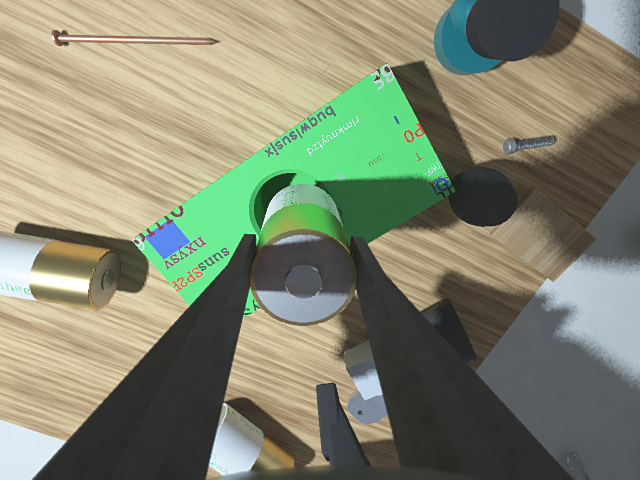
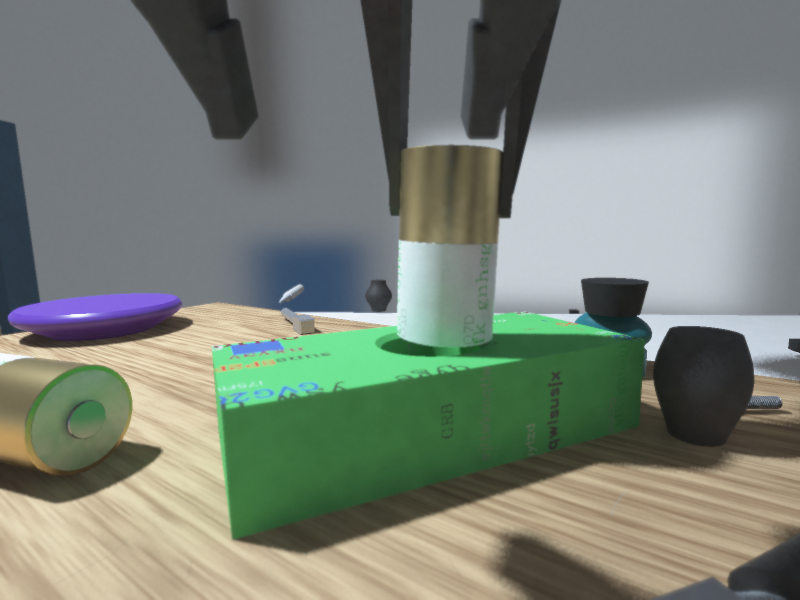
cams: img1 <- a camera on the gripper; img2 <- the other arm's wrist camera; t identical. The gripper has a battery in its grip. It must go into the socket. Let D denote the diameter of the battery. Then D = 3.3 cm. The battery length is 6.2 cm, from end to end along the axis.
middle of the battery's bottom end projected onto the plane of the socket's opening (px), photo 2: [444, 343]

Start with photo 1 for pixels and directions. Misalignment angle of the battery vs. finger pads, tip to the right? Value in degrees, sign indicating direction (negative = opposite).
0

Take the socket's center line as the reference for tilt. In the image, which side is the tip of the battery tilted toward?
Left

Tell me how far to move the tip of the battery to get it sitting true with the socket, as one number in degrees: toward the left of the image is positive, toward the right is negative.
-3°
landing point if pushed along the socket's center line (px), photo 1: [302, 217]
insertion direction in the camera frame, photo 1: [-0.01, -0.34, 0.94]

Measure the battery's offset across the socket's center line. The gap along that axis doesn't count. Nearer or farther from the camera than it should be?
farther

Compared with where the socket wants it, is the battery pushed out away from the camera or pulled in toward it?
Pushed out

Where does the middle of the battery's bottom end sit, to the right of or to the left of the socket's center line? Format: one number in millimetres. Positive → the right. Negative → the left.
5.6
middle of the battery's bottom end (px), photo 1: [302, 219]
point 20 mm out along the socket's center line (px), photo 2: [429, 285]
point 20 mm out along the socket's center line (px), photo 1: [288, 224]
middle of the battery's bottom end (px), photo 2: [444, 334]
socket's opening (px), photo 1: [291, 211]
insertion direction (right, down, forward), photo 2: [0.02, 0.99, 0.15]
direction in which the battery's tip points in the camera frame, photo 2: [-0.02, 0.98, 0.18]
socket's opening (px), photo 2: [429, 341]
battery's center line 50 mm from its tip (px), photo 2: [450, 187]
